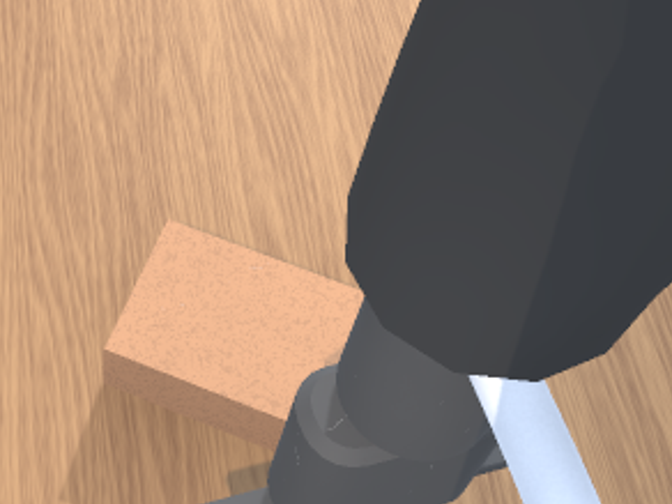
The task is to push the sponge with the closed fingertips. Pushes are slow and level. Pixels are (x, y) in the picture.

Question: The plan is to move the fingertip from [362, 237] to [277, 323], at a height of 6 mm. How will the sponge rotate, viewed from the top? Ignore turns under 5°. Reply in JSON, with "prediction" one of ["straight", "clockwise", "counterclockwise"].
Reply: {"prediction": "straight"}
